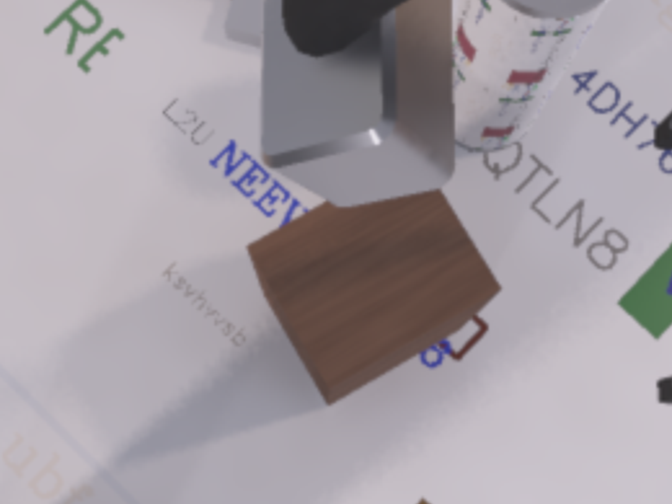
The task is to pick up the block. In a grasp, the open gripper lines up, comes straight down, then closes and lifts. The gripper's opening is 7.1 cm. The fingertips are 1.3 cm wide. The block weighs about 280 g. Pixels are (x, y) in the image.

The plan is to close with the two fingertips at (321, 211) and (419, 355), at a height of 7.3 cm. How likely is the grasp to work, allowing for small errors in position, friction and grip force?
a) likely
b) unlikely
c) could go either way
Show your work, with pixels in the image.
Way in: clear.
The fingers overlap it by 2.5 cm from their tips.
Width at the pads: 6.3 cm
Once gripped, the pads press on it head-on.
Weight: about 280 g
Center of mass: (367, 293), 0.1 cm horizontally from the middle of where it's gripped
The pads can hold that.
Answer: a
